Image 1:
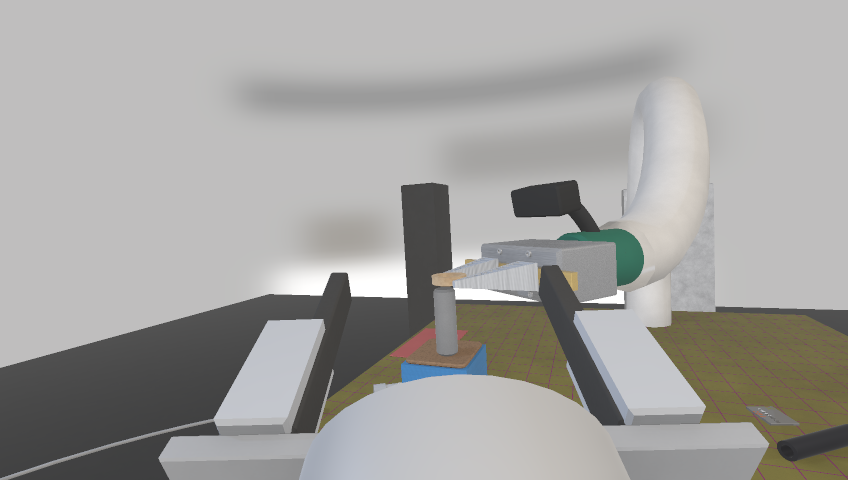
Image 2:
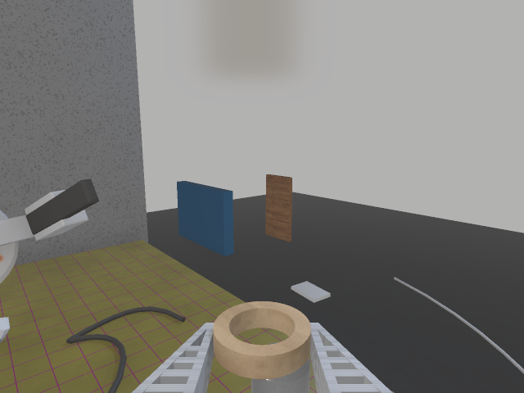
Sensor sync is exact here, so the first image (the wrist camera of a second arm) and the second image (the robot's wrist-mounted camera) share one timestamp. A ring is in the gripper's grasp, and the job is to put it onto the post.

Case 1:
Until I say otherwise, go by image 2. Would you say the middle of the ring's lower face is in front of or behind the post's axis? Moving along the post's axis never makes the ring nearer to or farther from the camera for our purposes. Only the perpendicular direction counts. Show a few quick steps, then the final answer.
Image 2: lower end at (262, 346), post at (280, 355)
Image 1: lower end at (449, 283), post at (444, 288)
Let g be the gap along the axis, d the offset away from image 2's camera, and s the offset to the right in image 2
s ≈ -4.9 mm
In image 2 it looks 2.1 mm out along the axis: 0.81 g + 0.58 d + 0.02 s = 2.1
In image 1 it looks 4.1 mm across the axis (right is positive): -0.88 d - 0.47 s = 4.1
Solving: g = 4.2 mm, d = -2.0 mm
So: in front

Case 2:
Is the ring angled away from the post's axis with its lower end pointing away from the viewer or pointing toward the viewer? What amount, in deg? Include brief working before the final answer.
If it were straight, the ring would be seen about 56° from end-on
It's seen about 56° from end-on
Its upper end leans 56 - 56 = 0°
So: 0°
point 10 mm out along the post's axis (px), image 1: (443, 274)
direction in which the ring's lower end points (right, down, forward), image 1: [0.06, 1.00, 0.06]
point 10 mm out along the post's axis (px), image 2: (280, 321)
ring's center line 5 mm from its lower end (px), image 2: (262, 328)
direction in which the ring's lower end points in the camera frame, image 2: [0.00, 0.98, 0.18]
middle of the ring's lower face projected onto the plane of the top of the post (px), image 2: (262, 360)
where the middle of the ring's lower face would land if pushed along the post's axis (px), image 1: (449, 289)
